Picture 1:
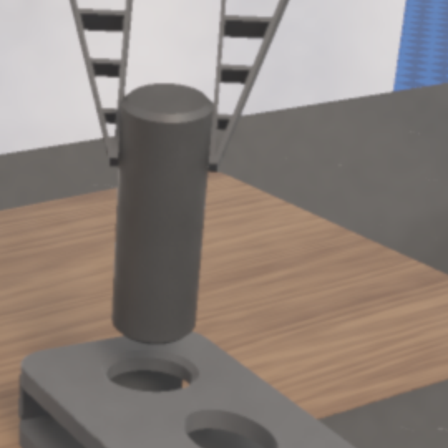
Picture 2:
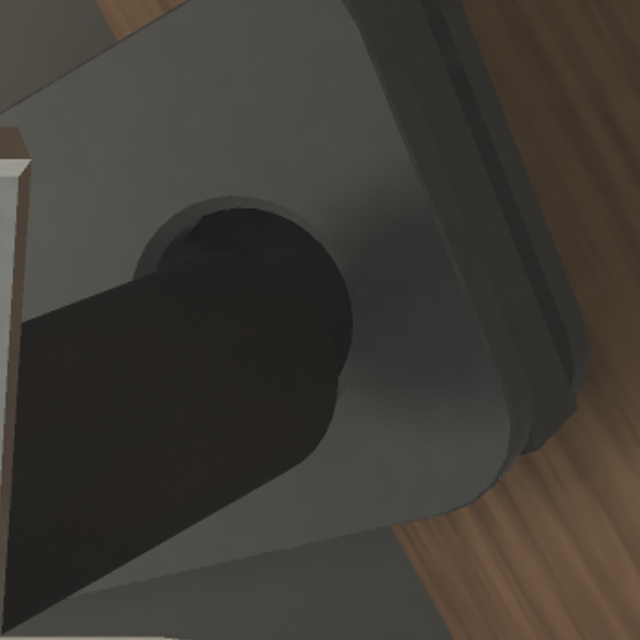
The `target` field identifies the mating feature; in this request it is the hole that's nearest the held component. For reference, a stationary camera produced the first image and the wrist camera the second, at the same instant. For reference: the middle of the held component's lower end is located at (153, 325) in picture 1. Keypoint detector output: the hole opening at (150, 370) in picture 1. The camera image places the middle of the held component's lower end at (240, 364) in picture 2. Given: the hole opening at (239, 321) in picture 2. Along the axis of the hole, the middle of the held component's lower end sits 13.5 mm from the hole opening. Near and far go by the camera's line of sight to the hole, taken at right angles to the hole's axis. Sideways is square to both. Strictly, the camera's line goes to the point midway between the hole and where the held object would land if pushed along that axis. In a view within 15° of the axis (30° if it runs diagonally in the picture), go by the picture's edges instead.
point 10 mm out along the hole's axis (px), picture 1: (152, 343)
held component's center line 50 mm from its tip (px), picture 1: (161, 190)
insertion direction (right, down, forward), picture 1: [-0.03, 0.87, 0.48]
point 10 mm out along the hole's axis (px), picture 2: (202, 343)
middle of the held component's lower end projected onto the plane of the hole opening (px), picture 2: (288, 332)
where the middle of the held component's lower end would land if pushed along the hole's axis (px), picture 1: (150, 361)
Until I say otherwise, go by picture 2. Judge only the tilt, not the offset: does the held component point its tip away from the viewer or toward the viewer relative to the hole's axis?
toward
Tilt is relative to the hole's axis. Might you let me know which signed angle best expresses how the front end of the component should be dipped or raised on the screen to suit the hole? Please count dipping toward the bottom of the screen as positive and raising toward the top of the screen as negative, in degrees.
-4.7°
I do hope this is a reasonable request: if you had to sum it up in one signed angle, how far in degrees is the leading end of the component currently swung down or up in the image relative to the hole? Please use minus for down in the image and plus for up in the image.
-4.7°
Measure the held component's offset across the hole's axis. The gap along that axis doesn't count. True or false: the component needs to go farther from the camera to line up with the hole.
True
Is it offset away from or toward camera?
Toward
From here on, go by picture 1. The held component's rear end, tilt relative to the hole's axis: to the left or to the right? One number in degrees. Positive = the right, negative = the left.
-0.4
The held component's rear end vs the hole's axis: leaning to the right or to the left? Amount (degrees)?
left, 0.4 degrees
